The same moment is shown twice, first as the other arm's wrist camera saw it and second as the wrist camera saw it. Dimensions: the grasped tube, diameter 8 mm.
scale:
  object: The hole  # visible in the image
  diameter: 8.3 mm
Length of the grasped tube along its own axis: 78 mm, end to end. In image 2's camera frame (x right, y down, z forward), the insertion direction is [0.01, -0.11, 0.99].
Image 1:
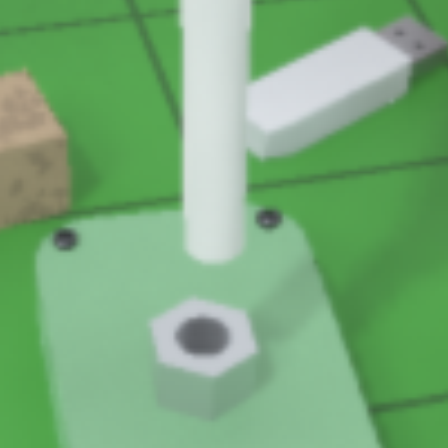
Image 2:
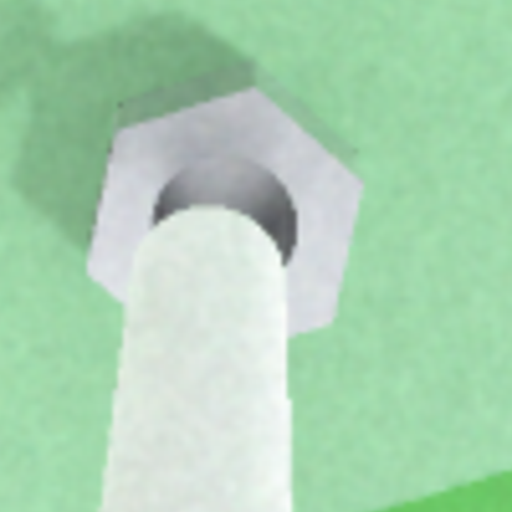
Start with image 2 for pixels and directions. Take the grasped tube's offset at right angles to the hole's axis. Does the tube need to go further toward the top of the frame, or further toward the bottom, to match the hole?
Further toward the bottom
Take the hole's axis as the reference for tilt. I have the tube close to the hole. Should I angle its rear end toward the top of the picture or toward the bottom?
Top
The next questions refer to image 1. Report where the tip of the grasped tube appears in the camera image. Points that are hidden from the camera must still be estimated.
(214, 243)
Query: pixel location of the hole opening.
(203, 336)
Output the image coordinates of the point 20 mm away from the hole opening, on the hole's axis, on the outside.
(209, 229)
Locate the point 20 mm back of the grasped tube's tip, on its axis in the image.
(215, 119)
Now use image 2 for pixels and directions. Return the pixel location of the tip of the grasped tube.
(207, 281)
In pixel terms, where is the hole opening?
(224, 227)
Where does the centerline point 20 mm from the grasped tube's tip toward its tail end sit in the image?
(201, 395)
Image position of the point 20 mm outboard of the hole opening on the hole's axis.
(226, 310)
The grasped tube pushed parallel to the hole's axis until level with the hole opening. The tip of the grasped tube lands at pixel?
(207, 214)
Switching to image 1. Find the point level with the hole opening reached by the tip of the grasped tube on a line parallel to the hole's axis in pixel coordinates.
(209, 332)
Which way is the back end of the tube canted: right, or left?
It's canted left.
